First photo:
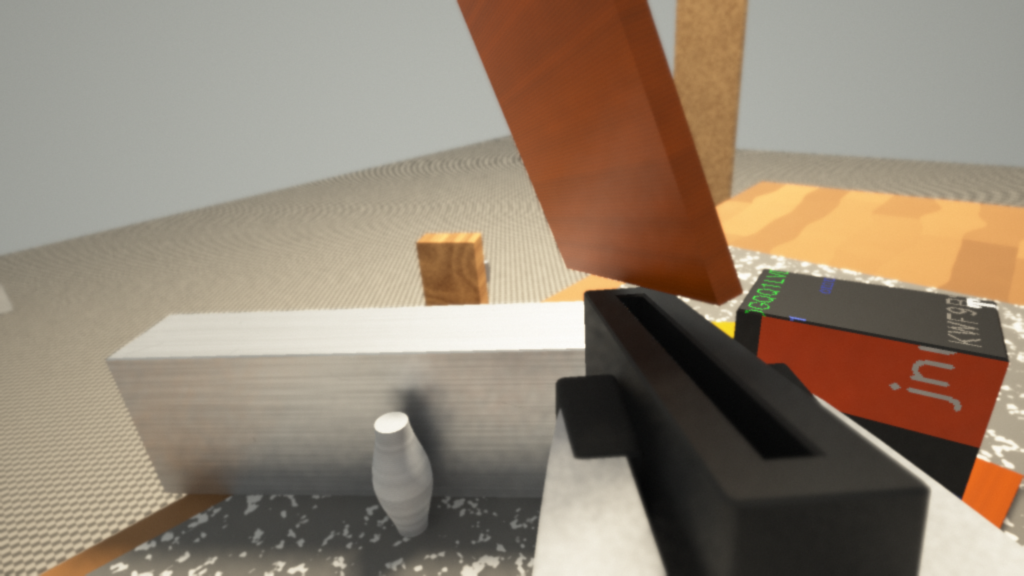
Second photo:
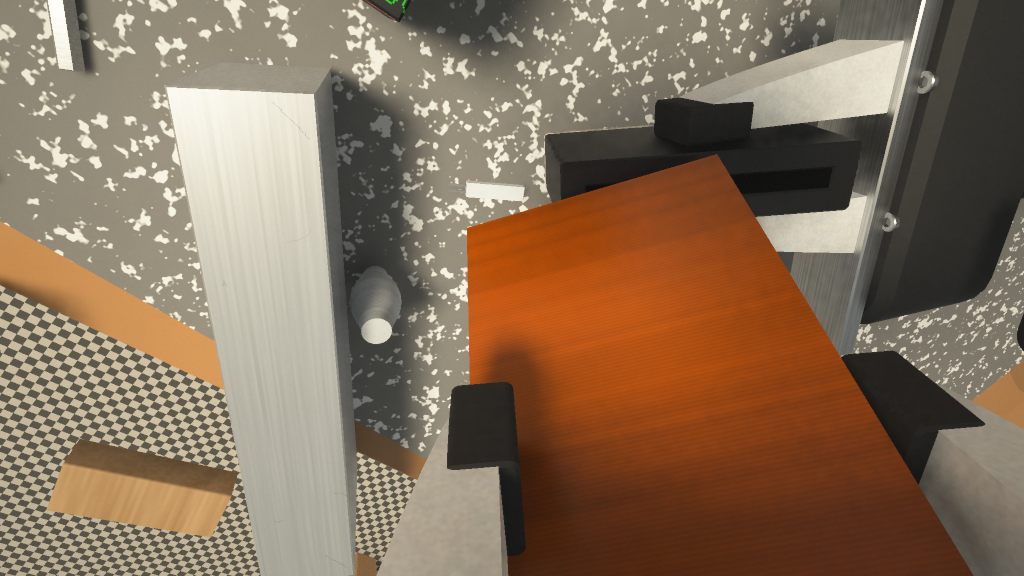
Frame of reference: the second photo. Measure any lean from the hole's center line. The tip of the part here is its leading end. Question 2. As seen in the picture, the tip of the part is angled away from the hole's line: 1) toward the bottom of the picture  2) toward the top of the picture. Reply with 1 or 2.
2
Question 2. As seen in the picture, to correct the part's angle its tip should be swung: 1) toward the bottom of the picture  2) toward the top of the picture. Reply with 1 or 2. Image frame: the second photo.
1
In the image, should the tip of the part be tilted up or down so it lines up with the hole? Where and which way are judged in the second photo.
down
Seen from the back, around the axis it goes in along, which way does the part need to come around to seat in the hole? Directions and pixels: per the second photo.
Clockwise
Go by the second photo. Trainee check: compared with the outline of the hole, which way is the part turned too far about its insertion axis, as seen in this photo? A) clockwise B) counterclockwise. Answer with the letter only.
B
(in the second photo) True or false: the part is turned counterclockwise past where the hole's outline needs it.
True
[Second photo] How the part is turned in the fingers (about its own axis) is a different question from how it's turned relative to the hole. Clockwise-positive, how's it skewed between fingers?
-15°
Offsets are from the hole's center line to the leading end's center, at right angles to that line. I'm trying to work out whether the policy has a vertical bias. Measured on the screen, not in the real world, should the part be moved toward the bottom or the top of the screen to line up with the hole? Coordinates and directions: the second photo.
Top
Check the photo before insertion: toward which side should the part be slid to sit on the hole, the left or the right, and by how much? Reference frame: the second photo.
The right, 27 mm
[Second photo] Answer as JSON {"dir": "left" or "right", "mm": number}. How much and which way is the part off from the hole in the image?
{"dir": "left", "mm": 27}
